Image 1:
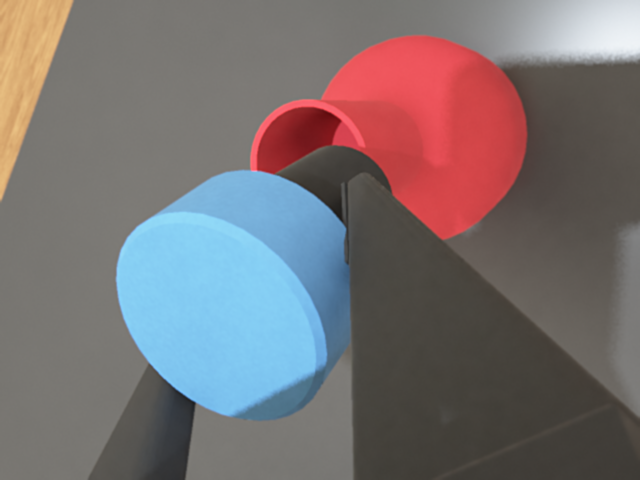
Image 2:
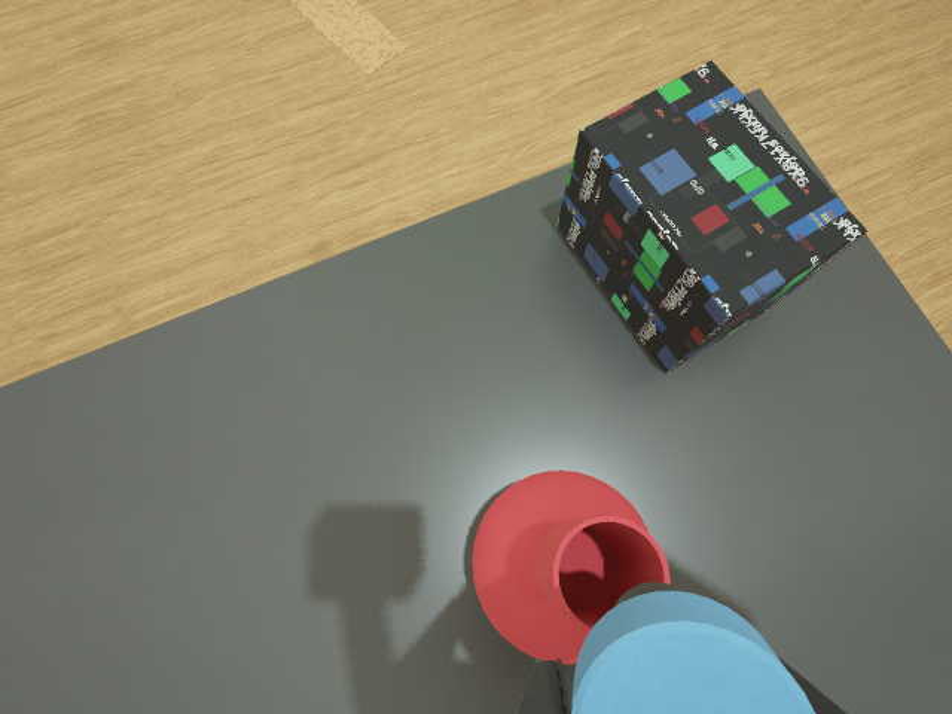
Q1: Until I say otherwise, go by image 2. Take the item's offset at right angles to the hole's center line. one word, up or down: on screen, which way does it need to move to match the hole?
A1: up
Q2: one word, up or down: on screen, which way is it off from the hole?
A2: down
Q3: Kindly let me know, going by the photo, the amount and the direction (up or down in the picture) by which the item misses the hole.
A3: Down, 10.1 mm
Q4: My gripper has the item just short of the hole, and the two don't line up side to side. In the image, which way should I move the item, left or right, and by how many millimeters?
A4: Left, 7.0 mm
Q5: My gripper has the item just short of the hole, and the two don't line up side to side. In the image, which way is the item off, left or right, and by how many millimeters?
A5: Right, 7.0 mm
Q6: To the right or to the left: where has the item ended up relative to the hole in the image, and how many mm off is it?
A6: To the right, 7.0 mm
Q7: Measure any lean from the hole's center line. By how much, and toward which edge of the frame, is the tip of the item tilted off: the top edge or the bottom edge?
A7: 11° toward the top edge
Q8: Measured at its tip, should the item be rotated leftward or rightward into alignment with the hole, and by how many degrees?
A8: Leftward, 11°
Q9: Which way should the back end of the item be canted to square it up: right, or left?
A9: It should be canted right.
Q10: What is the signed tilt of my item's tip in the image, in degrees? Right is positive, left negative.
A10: 11°
